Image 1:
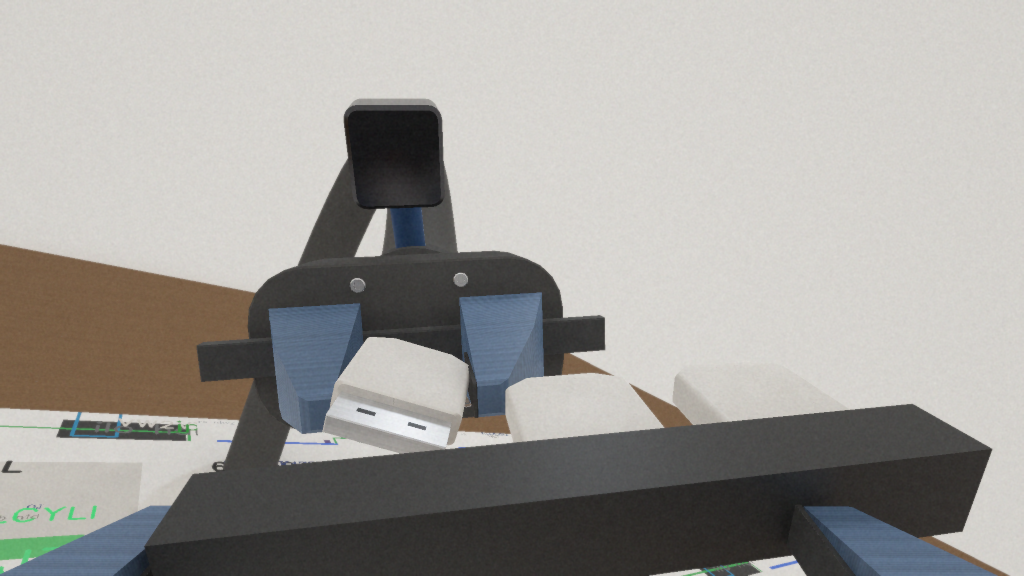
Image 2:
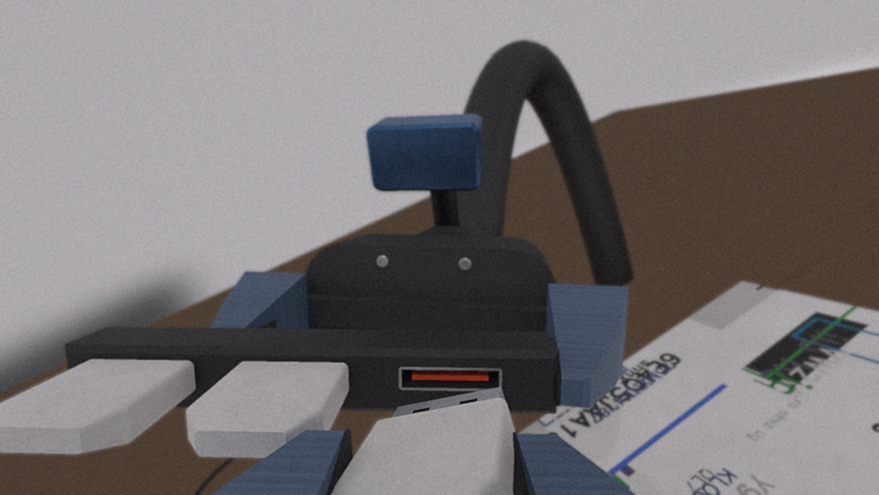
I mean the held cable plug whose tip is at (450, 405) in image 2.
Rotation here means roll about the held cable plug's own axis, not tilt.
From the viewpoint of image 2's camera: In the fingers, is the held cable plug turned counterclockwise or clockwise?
counterclockwise
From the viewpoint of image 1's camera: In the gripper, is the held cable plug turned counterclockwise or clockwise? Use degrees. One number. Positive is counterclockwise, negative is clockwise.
-18
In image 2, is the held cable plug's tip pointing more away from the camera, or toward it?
away
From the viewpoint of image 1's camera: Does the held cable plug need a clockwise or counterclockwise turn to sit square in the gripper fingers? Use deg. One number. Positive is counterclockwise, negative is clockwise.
18
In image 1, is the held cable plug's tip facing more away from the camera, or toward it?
toward
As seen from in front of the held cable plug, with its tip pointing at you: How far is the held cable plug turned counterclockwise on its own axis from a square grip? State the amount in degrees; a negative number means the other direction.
-18
